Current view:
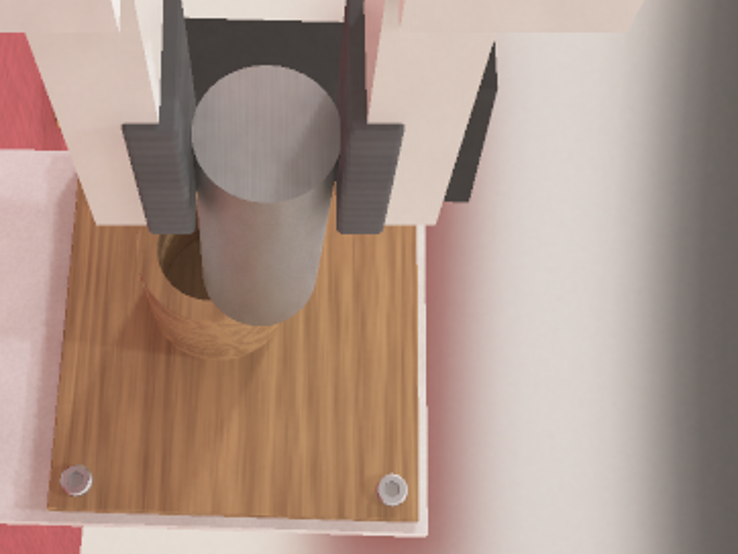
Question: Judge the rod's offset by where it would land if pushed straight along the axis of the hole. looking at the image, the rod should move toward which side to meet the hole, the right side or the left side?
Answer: the left side
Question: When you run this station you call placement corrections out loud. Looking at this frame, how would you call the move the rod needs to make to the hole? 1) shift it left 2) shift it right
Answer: 1
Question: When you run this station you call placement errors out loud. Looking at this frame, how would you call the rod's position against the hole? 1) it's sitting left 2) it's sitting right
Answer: 2
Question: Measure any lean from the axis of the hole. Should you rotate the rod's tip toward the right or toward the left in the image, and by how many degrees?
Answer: Toward the right, 2°
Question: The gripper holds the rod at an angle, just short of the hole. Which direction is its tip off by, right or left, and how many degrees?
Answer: Left, 2 degrees
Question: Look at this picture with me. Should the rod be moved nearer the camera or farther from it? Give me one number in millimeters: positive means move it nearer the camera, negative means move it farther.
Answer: -8.1 mm
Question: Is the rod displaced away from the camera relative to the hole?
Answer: No
